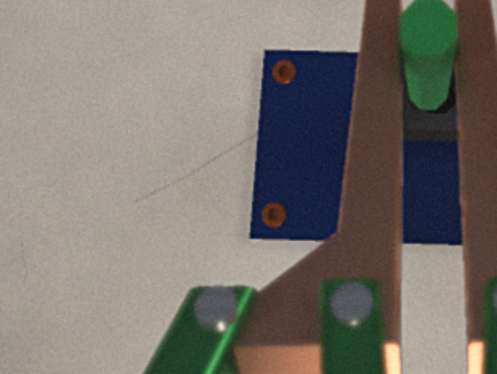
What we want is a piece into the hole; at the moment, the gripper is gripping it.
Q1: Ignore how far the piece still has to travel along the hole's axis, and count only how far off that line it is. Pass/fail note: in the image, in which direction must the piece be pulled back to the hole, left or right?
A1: Right

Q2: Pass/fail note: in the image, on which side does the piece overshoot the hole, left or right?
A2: Left
